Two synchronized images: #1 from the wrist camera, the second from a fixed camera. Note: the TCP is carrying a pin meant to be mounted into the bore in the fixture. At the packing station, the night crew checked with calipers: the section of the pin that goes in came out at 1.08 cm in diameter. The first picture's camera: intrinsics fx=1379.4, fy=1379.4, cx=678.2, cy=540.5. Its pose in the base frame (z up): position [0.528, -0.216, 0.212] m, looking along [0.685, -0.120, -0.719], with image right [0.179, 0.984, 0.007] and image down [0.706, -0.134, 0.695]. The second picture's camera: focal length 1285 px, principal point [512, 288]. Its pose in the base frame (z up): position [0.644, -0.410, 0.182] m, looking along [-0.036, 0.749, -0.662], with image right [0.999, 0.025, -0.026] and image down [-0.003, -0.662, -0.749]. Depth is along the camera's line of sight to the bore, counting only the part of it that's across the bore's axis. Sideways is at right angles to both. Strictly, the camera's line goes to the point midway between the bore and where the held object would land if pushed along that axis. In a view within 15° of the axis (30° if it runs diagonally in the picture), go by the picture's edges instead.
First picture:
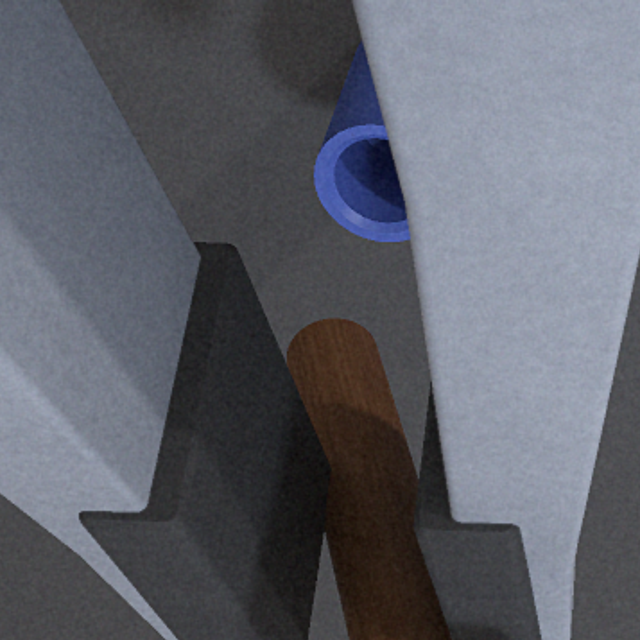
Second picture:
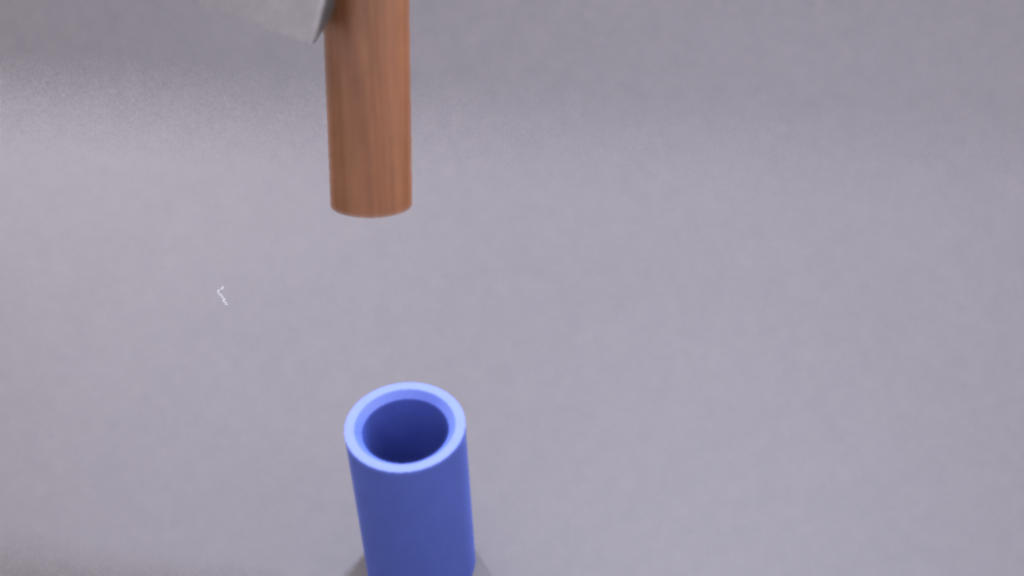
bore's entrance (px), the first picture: [380, 185]
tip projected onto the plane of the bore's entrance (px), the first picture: [384, 177]
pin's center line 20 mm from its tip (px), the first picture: [359, 456]

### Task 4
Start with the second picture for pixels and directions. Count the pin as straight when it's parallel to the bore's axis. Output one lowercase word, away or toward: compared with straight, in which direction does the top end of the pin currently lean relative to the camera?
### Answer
away

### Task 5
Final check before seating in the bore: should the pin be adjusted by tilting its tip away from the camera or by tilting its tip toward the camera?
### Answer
It should be adjusted by tilting its tip 18° away from the camera.
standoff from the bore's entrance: 42.6 mm
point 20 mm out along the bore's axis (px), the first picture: [358, 262]
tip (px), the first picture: [332, 356]

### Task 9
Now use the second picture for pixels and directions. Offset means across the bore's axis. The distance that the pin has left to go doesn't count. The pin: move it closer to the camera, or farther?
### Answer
Closer
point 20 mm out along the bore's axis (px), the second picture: [393, 332]

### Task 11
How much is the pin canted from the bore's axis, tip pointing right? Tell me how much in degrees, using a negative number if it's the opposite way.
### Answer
-5

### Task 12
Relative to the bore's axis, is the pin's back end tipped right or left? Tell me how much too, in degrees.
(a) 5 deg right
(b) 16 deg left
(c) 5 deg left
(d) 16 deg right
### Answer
a
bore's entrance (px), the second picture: [404, 425]
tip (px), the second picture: [371, 203]
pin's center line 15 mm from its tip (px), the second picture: [368, 93]
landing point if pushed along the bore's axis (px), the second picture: [398, 421]

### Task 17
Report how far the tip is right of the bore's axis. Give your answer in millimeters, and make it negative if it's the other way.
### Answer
-0.9

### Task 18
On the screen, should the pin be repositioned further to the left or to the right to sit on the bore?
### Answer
It should be repositioned further to the right.

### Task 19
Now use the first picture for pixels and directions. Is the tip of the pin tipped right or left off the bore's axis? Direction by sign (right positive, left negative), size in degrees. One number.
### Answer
-16

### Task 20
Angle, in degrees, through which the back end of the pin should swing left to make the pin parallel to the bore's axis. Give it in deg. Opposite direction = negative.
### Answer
16
